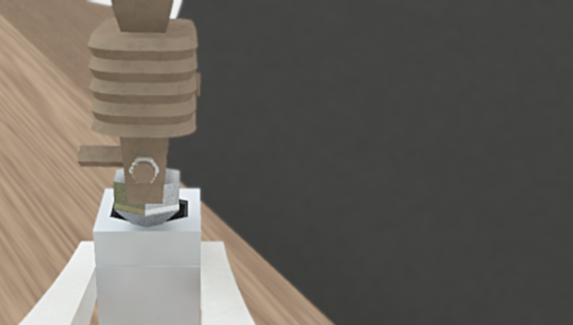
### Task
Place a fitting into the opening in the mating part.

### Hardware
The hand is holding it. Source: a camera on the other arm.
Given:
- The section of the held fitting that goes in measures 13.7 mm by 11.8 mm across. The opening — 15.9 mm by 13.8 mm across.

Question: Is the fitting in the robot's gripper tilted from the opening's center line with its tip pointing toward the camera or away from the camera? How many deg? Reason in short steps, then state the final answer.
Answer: Tip at (147, 220)
30 mm back along its center line: (146, 58)
If it were straight, that would be at (143, 59)
The difference has a component of 1.0 px away from the camera
At about 1.1 px/mm, that's 1.0 / 1.1 = 0.9 mm
Its back end leans asin(0.9 / 30) = 2° that way, so its tip points toward the camera
So: toward, 2 degrees
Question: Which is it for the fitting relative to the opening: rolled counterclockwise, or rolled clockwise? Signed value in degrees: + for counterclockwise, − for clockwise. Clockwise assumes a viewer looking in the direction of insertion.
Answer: 0
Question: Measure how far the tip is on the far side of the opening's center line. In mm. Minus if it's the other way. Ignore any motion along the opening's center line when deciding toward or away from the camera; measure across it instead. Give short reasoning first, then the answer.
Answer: Tip at (147, 220), opening at (149, 208)
Gap along the axis ≈ 0.2 mm
Pushed straight in, it lands at (147, 221)
Its miss has a component of 13.4 px toward the camera
Scale that way ≈ 1.99 px/mm
Offset = 13.4 / 1.99 = 6.7 mm
So: -6.7
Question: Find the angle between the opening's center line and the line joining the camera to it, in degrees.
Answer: 68 degrees
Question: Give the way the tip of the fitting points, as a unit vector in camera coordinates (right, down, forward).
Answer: [-0.02, 0.92, 0.40]
